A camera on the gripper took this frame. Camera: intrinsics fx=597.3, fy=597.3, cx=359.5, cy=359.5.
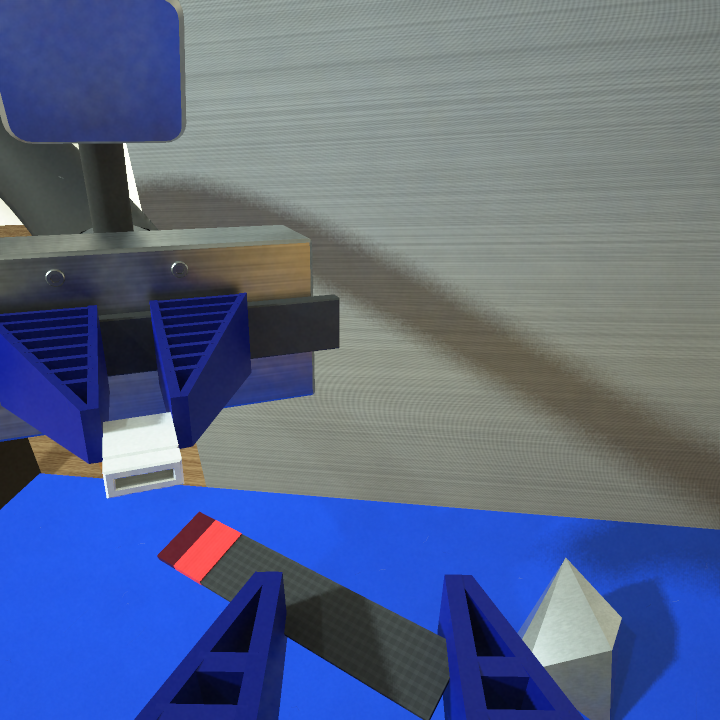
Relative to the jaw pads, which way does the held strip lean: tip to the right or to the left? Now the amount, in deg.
Left, 56°

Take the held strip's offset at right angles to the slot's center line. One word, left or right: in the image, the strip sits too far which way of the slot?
right

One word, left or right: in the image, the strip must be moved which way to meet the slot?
left

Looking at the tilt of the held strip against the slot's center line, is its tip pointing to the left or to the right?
Left

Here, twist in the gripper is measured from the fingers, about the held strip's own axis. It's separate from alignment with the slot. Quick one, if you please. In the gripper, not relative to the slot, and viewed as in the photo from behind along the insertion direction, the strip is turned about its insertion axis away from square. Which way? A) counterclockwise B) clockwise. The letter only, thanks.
A

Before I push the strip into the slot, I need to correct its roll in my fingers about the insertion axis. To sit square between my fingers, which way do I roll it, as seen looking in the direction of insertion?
Clockwise

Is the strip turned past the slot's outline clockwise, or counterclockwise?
counterclockwise

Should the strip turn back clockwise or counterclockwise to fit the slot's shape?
clockwise

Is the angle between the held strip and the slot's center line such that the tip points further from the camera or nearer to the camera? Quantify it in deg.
Nearer, 1°

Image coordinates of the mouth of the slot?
[144, 479]

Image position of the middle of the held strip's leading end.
[179, 534]

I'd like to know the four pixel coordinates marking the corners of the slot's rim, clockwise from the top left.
[114, 480], [172, 469], [174, 478], [115, 489]

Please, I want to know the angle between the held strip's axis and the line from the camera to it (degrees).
49°

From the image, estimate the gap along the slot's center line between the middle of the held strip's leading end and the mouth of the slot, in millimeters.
20 mm

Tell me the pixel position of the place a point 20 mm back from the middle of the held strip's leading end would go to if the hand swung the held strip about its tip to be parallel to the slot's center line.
[195, 621]

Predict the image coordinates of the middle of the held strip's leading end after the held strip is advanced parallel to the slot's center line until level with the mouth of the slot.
[168, 473]

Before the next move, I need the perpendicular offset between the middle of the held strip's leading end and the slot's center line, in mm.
4 mm
